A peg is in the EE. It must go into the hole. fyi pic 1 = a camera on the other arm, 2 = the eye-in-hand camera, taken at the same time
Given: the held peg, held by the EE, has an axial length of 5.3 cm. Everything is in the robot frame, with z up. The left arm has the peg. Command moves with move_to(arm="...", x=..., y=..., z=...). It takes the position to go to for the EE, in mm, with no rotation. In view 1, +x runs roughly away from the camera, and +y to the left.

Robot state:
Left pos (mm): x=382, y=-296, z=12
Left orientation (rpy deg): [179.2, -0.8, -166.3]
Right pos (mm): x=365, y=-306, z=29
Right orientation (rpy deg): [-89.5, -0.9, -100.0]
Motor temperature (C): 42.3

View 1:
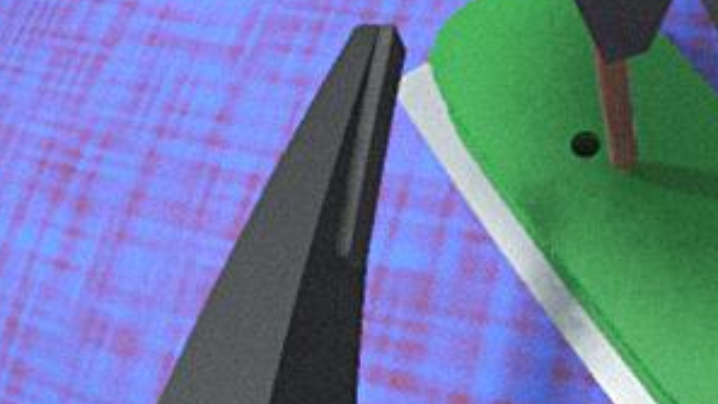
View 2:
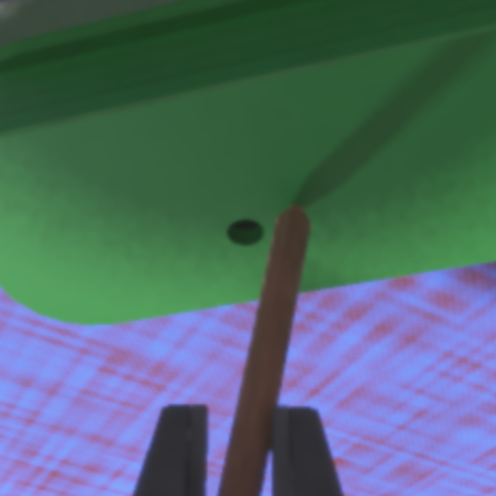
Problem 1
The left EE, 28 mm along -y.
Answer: move_to(arm="left", x=382, y=-324, z=12)
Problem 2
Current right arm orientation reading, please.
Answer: [-89.5, -0.9, -100.0]
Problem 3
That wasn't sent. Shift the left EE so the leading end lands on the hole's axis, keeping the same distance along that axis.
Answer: move_to(arm="left", x=387, y=-290, z=12)
